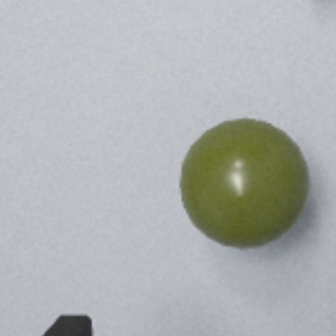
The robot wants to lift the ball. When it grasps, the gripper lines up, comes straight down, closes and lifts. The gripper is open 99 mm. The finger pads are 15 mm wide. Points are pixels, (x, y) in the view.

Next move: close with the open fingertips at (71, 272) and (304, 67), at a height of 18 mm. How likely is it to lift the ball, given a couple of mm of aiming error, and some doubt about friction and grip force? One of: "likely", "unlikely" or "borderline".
borderline
